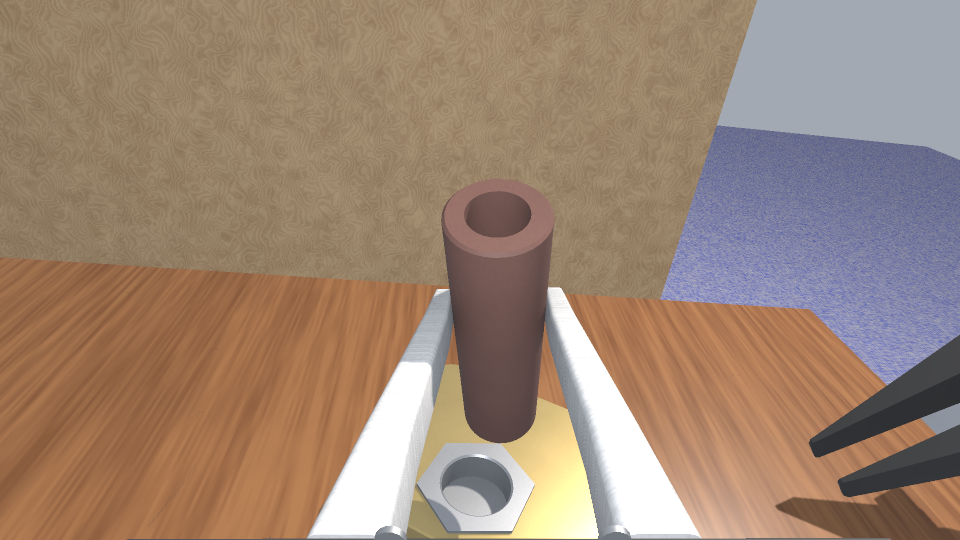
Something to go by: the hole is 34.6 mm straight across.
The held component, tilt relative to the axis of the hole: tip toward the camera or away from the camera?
Away
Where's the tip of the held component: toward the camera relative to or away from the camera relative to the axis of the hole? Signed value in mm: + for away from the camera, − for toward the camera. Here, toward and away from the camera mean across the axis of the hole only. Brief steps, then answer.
Tip at [500, 408], hole at [476, 483]
Gap along the axis ≈ 49.8 mm
Pushed straight in, it lands at [487, 482]
Its miss has a component of 2.9 px away from the camera
Scale that way ≈ 1.68 px/mm
Offset = 2.9 / 1.68 = 1.7 mm
Final answer: 1.7
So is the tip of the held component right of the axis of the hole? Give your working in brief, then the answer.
Tip at [500, 408], hole at [476, 483]
Gap along the axis ≈ 49.8 mm
Pushed straight in, it lands at [487, 482]
Its miss has a component of 10.6 px right
Scale that way ≈ 2.03 px/mm
Offset = 10.6 / 2.03 = 5.2 mm
Final answer: Yes
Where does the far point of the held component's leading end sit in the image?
[504, 377]
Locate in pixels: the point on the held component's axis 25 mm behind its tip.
[499, 381]
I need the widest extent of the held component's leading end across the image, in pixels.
71
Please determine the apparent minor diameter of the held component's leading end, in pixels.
66
